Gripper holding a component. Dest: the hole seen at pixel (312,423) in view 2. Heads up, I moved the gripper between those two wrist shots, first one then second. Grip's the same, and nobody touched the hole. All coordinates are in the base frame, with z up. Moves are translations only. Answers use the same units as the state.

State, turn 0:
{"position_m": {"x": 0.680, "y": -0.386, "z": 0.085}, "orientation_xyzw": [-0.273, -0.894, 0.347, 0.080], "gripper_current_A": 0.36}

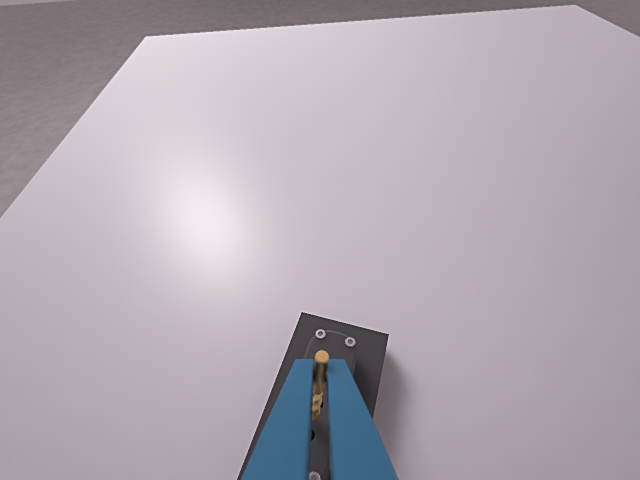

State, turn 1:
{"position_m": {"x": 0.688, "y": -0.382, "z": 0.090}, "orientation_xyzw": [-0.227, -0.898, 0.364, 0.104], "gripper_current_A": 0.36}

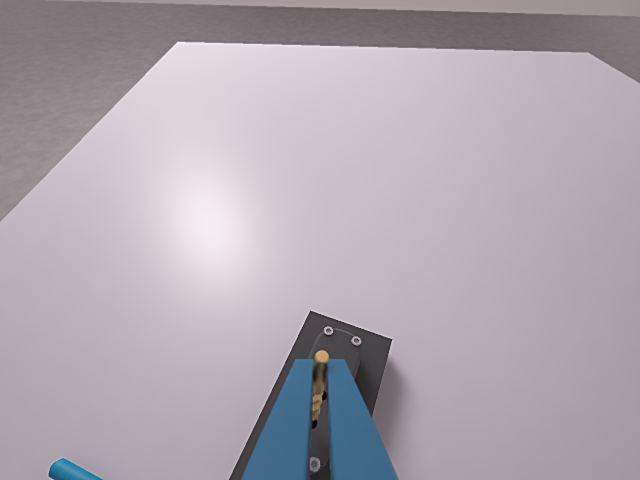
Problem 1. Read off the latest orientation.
[-0.227, -0.898, 0.364, 0.104]
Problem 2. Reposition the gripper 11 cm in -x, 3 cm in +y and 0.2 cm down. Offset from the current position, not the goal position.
{"x": -0.110, "y": 0.030, "z": -0.002}
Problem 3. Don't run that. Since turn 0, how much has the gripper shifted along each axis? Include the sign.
{"x": 0.008, "y": 0.004, "z": 0.005}
